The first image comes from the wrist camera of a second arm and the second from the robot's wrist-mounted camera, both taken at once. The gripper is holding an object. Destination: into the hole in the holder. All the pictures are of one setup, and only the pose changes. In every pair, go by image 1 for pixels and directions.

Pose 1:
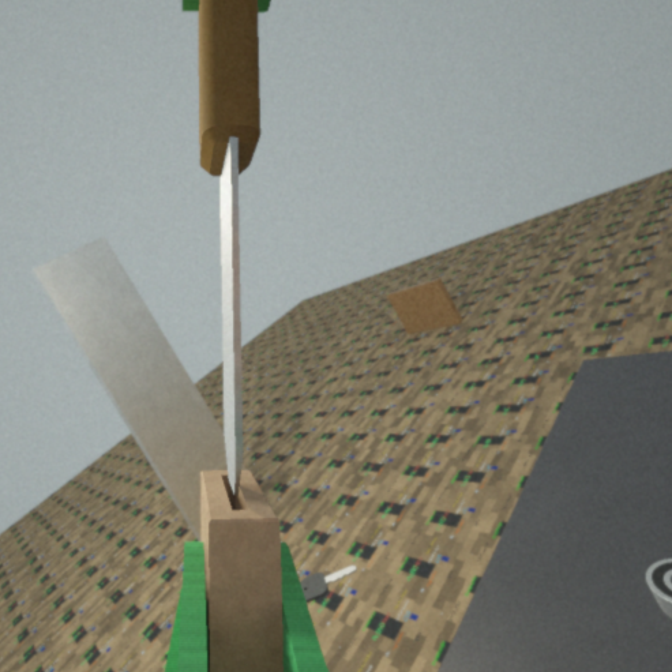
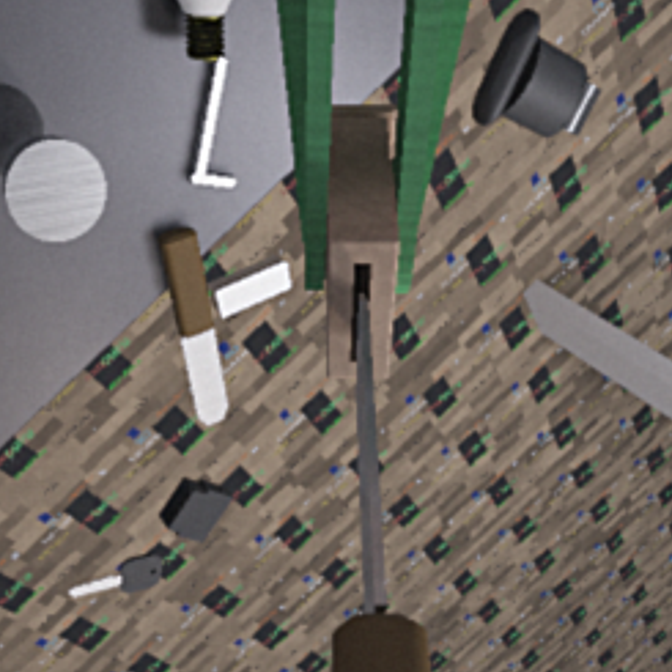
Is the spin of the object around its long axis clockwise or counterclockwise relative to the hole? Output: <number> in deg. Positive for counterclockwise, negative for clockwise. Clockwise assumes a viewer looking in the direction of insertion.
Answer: 0

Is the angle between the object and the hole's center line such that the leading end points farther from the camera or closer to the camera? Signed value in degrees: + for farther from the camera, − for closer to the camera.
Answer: 0

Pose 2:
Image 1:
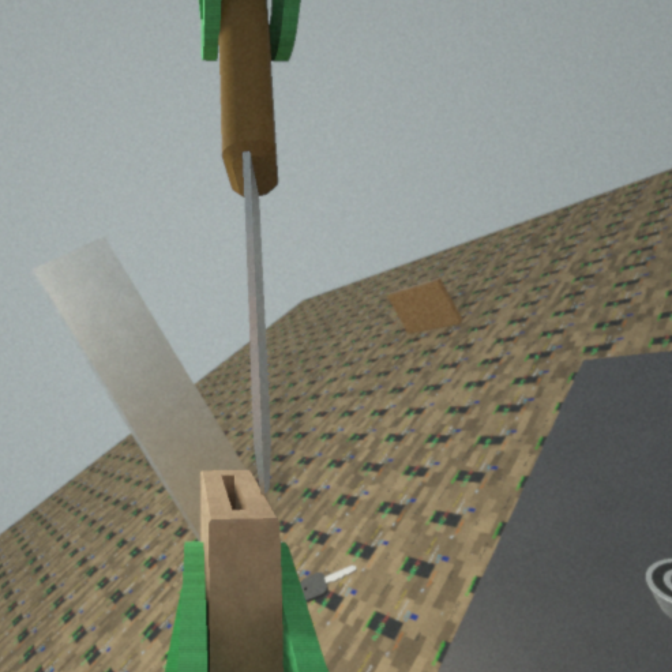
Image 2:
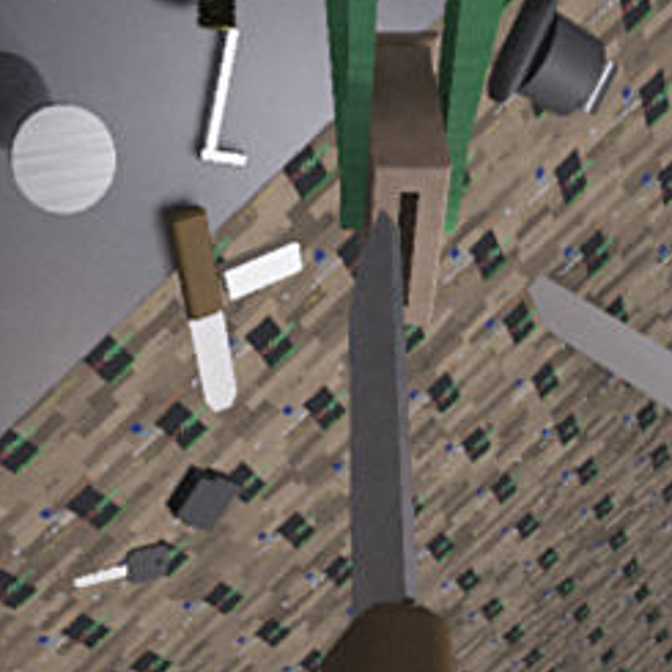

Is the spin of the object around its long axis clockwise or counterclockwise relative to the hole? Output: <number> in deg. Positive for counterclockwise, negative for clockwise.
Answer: -15

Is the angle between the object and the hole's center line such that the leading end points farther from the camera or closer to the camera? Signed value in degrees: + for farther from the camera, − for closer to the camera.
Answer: -10

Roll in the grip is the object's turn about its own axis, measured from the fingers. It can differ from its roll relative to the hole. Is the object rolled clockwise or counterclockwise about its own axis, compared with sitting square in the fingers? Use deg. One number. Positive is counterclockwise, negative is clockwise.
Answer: -15

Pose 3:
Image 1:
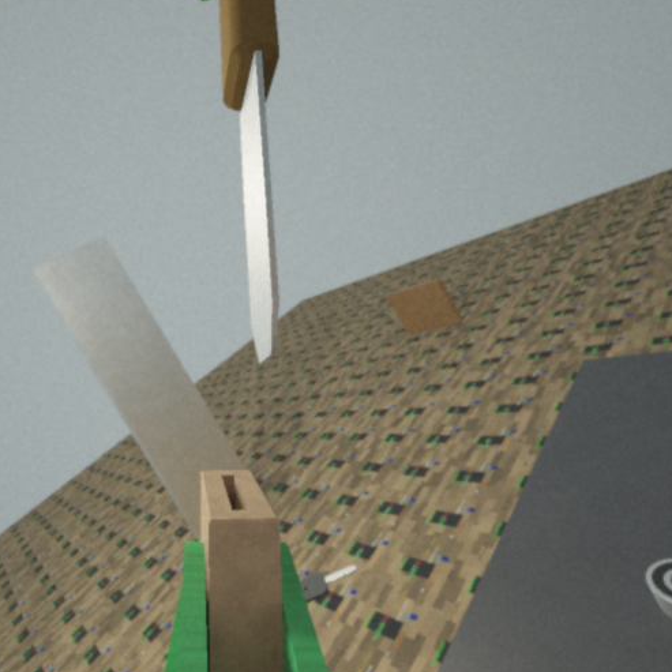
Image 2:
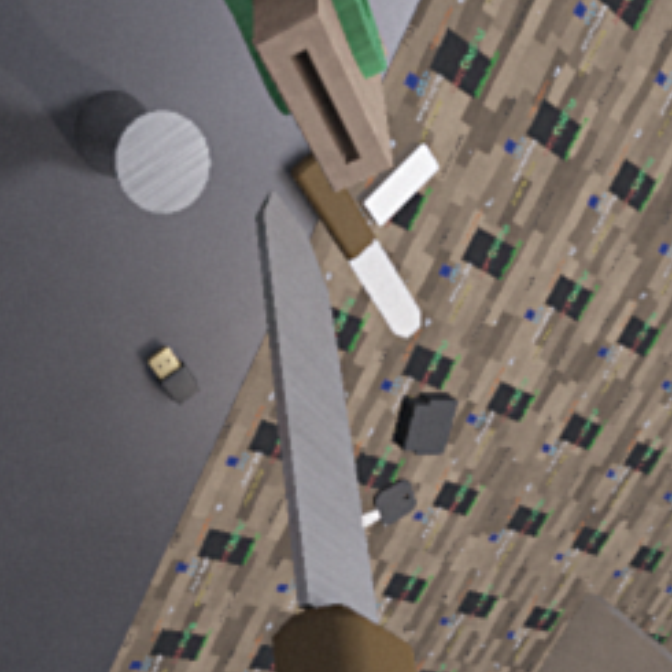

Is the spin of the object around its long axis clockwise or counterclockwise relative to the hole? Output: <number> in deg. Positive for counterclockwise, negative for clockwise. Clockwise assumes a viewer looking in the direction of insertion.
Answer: 2

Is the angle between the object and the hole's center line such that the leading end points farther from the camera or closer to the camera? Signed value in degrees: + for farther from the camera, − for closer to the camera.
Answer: -11

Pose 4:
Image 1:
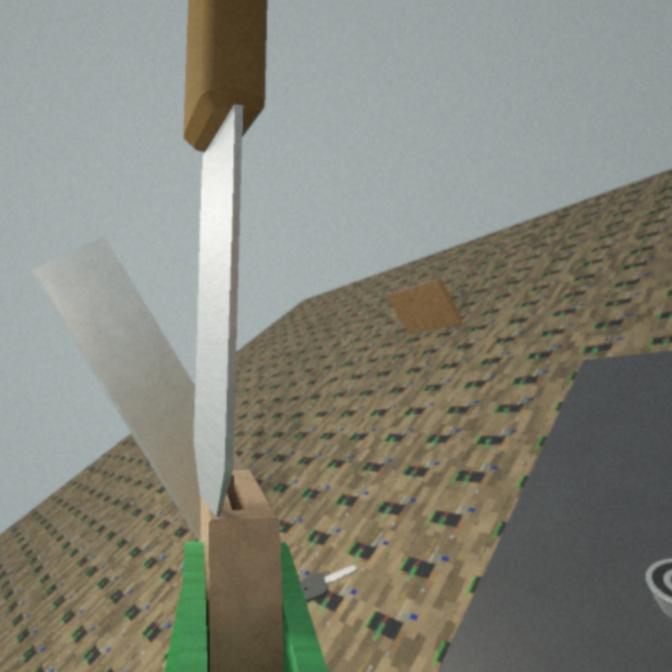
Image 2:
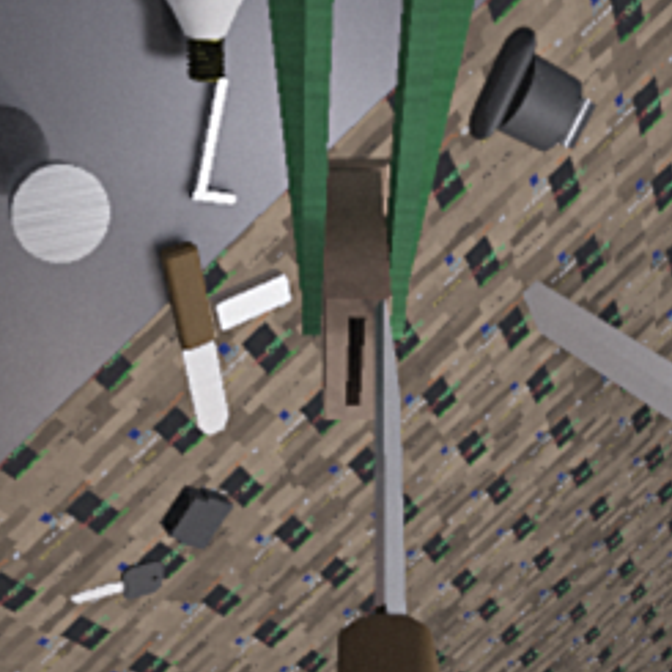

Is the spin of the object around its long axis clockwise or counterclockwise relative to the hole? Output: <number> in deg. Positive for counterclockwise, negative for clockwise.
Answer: 12

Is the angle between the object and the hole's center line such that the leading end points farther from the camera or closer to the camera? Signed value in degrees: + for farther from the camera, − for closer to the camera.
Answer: 1
